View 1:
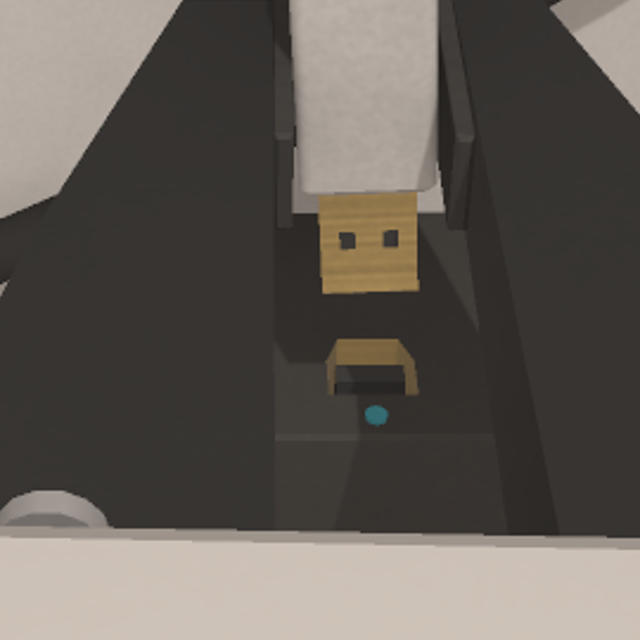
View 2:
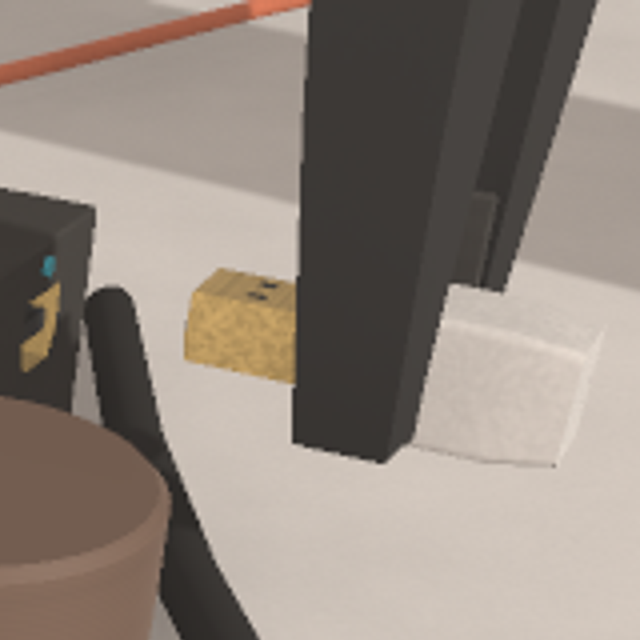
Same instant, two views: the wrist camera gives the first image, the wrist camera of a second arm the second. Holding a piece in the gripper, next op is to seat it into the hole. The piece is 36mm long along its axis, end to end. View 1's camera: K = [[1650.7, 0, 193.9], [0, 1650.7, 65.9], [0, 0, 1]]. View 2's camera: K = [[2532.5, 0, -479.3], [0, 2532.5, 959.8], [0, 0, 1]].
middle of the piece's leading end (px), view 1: (367, 266)
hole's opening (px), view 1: (370, 366)
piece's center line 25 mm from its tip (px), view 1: (361, 14)
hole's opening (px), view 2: (39, 329)
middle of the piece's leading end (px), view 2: (197, 315)
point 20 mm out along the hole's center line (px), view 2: (229, 371)
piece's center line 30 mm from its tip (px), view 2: (511, 382)
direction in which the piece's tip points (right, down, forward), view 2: [-0.86, -0.31, 0.40]
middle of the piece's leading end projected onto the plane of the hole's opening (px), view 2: (49, 283)
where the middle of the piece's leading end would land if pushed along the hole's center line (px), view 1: (360, 399)
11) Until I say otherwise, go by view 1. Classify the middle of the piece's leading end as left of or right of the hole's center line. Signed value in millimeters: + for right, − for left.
-0.7
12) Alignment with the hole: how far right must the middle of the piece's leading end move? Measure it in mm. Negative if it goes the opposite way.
0.7
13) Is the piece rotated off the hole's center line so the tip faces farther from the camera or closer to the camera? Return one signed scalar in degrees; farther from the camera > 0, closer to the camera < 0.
-1
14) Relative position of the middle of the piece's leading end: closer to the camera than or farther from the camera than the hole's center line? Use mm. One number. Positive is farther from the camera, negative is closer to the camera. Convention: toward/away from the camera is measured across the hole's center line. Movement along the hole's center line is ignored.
-4.5
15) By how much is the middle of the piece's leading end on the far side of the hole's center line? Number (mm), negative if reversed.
-4.5
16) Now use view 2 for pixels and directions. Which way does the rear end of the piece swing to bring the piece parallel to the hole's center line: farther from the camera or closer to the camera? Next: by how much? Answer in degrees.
closer, 4°
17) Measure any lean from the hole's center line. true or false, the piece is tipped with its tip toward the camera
true
